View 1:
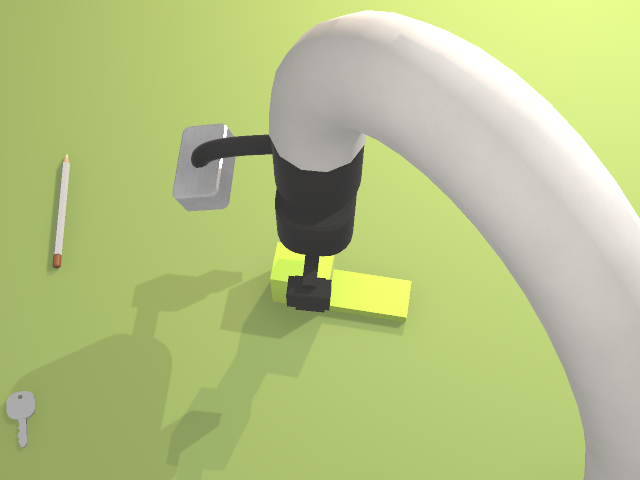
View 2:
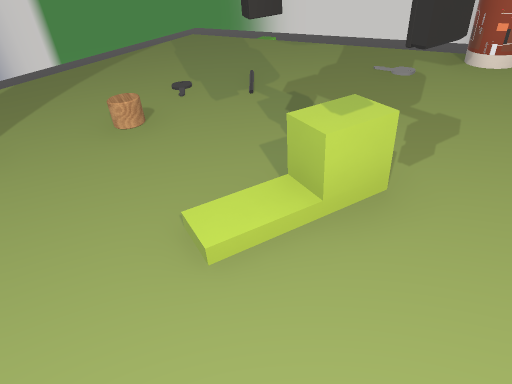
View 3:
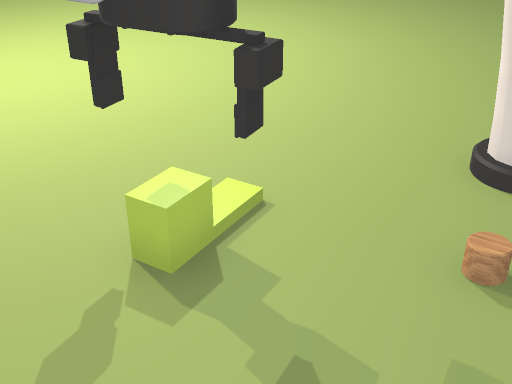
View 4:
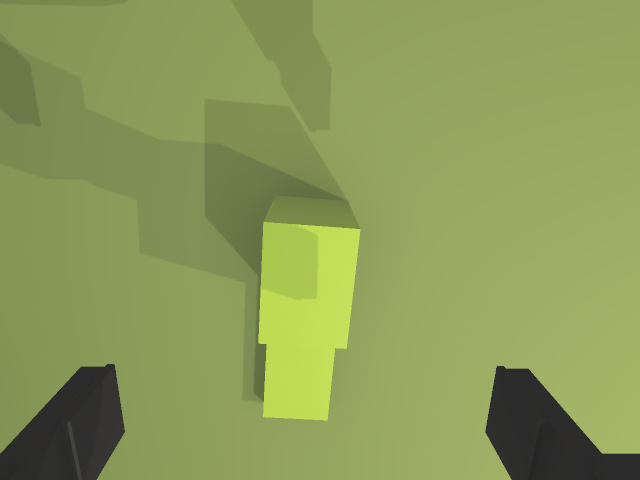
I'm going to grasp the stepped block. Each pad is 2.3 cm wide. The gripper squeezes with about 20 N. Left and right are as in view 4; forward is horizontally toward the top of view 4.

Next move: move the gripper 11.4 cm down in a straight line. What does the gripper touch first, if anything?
The table
